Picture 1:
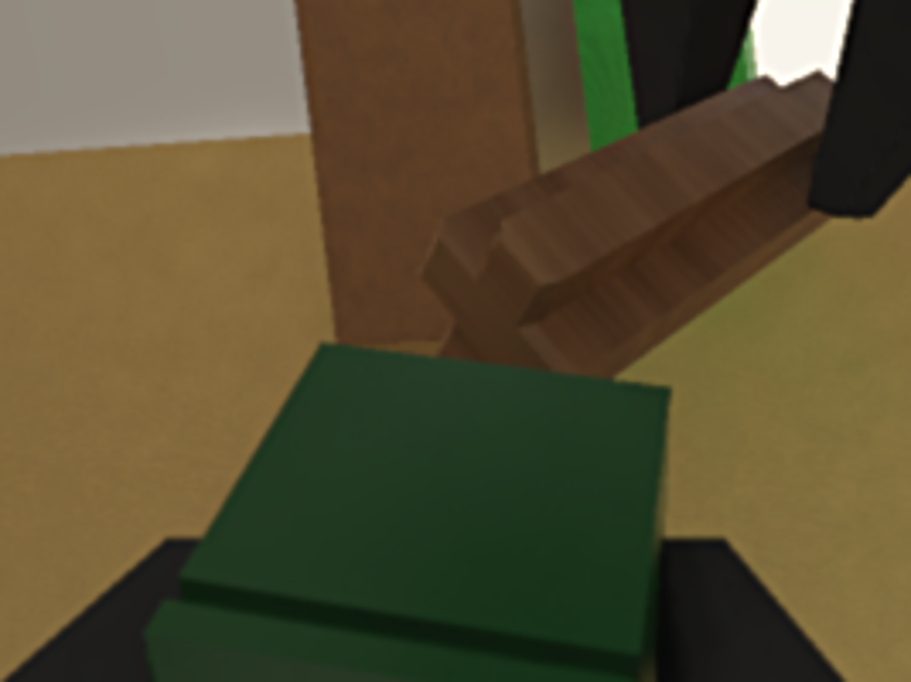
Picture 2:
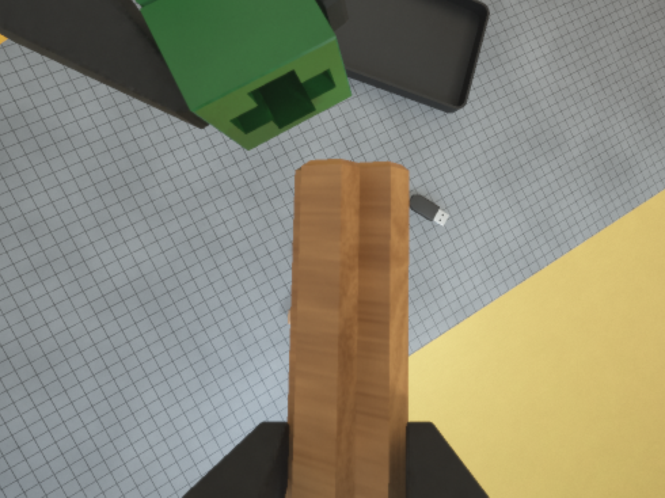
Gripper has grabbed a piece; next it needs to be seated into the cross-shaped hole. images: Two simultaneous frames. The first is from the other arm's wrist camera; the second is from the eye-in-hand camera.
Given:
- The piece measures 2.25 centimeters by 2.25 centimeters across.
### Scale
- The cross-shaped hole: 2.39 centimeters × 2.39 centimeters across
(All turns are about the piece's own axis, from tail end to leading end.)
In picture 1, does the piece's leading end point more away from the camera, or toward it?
toward
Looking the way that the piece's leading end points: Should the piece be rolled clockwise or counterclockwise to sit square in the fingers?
clockwise
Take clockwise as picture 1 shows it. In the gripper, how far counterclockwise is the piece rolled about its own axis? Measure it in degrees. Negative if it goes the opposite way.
-25
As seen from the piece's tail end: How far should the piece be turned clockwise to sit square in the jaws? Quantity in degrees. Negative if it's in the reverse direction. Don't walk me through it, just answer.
25
